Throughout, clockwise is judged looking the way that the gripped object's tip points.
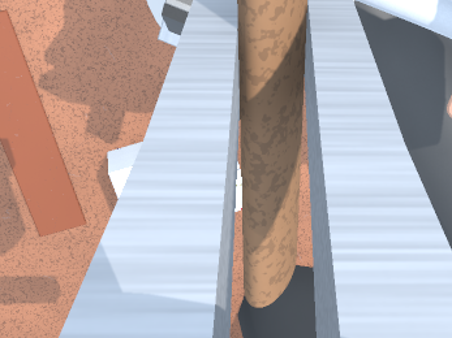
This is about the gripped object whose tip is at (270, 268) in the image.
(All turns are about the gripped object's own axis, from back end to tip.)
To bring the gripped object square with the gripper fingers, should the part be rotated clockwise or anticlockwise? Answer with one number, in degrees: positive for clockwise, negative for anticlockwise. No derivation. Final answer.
-17
